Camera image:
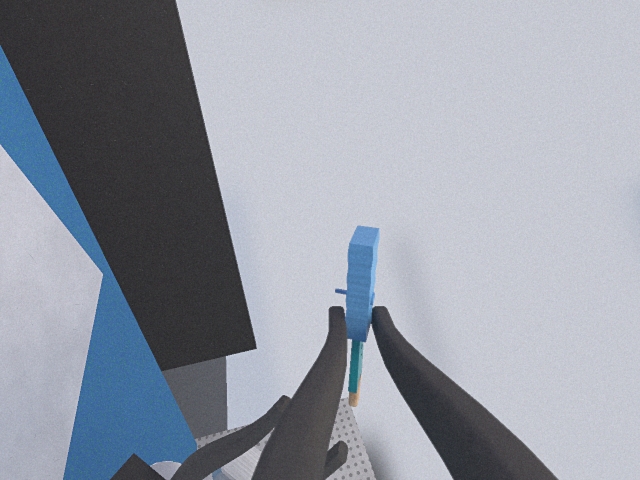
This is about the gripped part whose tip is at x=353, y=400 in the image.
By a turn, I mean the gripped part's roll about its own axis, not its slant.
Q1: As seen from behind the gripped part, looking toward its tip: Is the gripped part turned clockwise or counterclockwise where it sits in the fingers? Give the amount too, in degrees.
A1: 16 degrees clockwise
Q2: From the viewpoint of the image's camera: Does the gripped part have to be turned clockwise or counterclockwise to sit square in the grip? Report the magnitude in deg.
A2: 16 degrees counterclockwise
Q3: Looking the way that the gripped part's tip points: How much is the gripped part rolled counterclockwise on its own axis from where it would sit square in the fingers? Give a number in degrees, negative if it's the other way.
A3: -16
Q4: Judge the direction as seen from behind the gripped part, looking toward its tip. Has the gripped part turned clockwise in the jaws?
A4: Yes
